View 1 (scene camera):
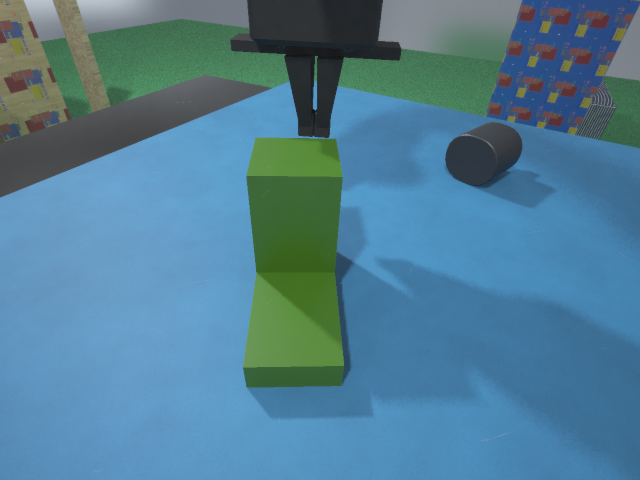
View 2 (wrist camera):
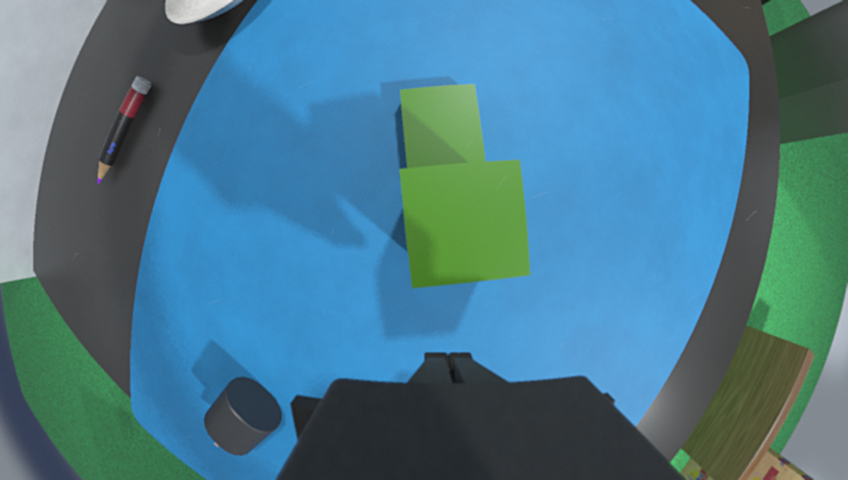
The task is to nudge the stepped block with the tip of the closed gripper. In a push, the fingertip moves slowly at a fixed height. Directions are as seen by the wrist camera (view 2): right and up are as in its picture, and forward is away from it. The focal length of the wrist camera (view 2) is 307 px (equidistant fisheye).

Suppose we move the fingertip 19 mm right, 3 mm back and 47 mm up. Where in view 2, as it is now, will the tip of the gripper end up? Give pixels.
(497, 245)

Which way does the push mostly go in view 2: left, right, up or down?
up

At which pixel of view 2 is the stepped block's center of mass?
(453, 199)

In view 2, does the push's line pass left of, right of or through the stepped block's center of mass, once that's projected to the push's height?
Right of it

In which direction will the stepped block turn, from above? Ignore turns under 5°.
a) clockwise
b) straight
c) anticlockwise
c
